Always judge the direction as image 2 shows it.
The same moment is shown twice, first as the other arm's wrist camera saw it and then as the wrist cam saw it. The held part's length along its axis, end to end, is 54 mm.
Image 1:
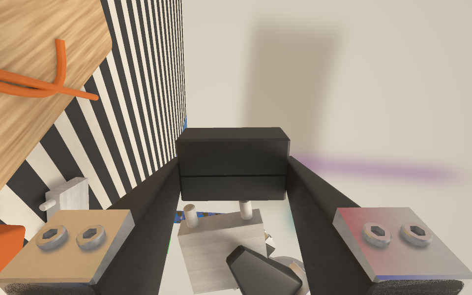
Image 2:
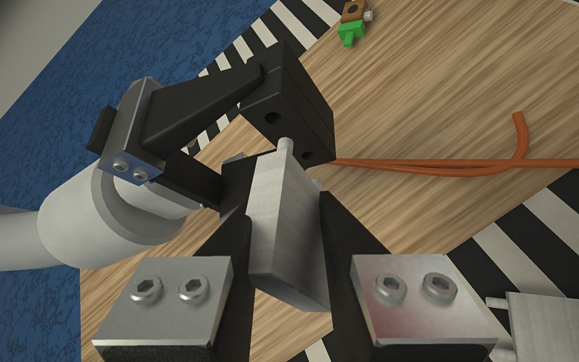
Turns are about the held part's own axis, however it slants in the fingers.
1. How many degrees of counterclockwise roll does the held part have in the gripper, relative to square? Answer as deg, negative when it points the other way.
27.6
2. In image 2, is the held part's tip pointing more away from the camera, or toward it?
Away
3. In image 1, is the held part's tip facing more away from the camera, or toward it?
Toward
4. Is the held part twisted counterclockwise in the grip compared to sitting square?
Yes
